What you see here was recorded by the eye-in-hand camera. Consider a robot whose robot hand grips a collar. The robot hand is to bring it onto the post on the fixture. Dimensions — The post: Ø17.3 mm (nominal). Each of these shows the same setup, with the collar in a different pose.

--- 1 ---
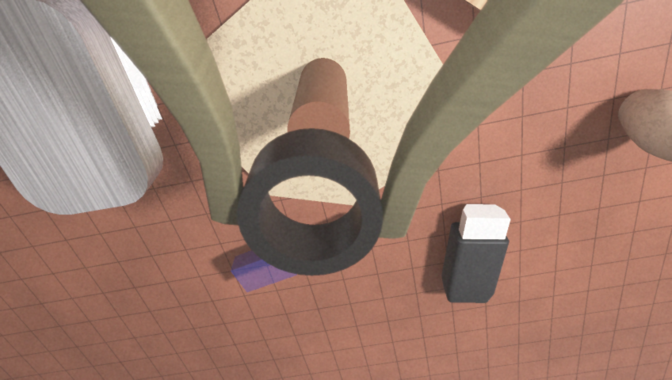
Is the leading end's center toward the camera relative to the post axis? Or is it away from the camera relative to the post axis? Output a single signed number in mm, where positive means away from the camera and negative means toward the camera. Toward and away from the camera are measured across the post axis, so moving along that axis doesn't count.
0

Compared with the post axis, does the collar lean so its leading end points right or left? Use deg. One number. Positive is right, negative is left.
0

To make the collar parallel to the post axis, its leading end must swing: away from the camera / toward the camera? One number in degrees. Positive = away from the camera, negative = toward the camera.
0

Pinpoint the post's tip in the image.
[318, 132]

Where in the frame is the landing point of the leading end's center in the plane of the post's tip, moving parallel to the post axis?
[318, 132]

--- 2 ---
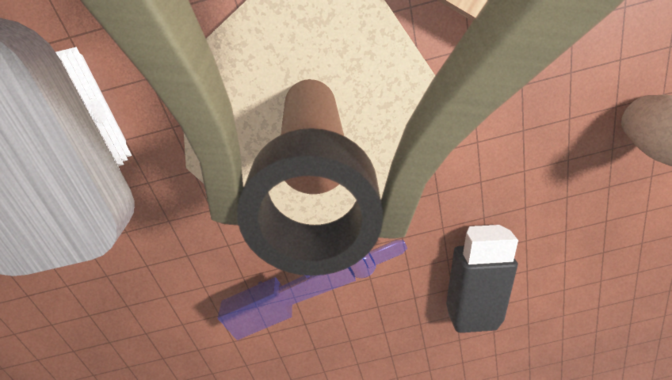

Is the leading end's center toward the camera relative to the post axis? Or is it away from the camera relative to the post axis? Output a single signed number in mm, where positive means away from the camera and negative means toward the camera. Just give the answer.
0

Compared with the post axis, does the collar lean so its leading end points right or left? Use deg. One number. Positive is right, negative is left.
4

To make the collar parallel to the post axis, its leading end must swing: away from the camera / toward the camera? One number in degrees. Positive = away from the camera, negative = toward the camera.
3

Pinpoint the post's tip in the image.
[313, 162]

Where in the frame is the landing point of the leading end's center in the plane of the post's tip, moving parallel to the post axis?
[312, 162]

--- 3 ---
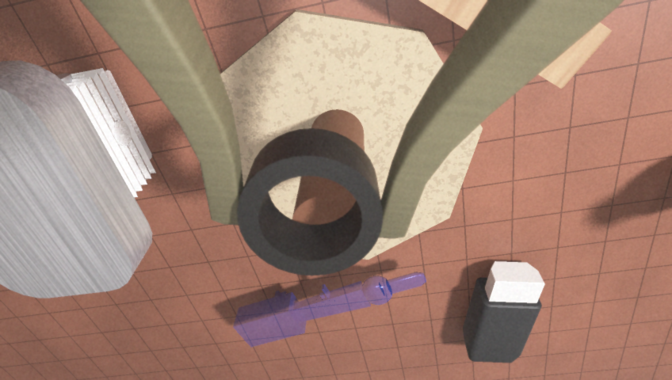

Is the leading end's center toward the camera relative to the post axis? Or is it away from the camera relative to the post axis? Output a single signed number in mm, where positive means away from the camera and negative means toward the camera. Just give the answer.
-11

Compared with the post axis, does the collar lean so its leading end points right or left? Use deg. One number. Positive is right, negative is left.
-2

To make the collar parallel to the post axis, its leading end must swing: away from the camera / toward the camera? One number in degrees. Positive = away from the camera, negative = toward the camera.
-3

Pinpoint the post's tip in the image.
[329, 226]

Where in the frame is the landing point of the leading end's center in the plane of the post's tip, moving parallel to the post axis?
[313, 184]

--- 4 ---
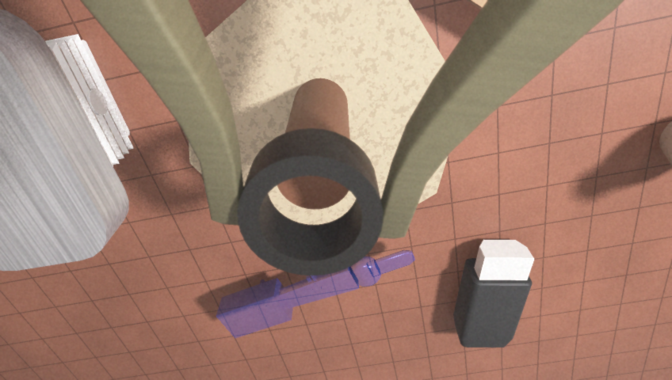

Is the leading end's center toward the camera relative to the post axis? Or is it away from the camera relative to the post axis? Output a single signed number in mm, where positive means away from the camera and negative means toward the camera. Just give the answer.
0

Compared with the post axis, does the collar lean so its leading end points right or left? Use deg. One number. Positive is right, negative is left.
-1

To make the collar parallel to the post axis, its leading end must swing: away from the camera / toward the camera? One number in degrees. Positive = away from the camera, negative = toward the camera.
0

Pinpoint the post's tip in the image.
[313, 177]

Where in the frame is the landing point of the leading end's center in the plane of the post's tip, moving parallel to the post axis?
[313, 177]

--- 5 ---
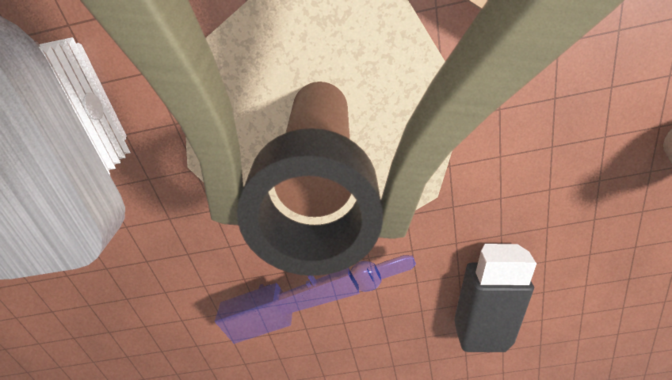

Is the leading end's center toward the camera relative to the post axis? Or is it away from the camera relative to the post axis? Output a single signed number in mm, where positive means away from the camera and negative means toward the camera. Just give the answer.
0

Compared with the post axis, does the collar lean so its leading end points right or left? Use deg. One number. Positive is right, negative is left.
0

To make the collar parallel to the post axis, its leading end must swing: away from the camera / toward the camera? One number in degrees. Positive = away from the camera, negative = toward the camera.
0

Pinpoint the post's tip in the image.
[313, 184]

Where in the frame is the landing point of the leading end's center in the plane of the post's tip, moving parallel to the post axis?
[313, 182]
